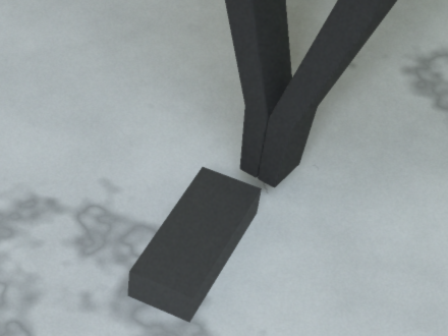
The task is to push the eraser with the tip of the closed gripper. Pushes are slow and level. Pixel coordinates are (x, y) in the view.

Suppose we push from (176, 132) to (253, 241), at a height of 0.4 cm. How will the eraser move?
It slides, and turns clockwise by about 45° (seen from above).
